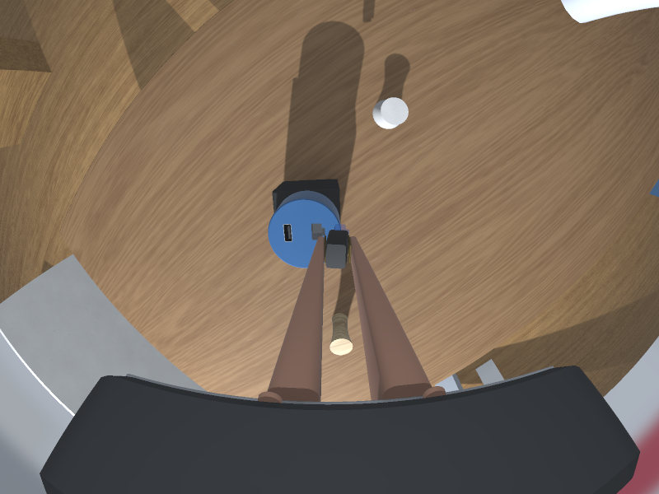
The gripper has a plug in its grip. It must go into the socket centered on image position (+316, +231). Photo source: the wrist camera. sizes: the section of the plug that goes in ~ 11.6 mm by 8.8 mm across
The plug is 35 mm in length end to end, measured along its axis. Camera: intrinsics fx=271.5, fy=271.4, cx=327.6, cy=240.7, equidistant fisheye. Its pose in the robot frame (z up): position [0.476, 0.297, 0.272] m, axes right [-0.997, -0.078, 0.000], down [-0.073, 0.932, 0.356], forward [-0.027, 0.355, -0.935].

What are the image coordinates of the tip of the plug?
(340, 232)
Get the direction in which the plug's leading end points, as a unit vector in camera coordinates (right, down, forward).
[0.11, -0.41, 0.91]
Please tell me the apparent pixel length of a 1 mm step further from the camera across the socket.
1.3
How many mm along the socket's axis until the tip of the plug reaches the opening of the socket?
13.5 mm
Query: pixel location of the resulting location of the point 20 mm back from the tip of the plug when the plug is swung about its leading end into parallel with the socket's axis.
(341, 243)
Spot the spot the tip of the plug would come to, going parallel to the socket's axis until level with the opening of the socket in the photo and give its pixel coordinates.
(339, 226)
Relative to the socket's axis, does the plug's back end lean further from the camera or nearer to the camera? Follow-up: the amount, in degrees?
further, 3°
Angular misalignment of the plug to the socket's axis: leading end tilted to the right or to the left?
right
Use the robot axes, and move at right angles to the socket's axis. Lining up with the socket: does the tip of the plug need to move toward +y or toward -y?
+y
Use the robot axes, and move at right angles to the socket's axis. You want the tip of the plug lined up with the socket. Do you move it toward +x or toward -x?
+x
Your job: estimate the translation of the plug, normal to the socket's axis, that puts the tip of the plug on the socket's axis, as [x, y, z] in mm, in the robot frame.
[15.7, 5.5, 0.0]
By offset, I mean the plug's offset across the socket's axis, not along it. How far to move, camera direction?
4.3 mm away from the camera.
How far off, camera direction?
4.3 mm too close to the camera.
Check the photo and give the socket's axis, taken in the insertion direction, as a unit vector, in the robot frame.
[0.00, 0.00, -1.00]
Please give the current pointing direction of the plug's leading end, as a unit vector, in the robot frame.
[-0.11, -0.07, -0.99]
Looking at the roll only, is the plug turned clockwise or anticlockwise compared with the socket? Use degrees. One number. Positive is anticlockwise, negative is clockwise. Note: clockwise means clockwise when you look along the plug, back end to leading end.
-2
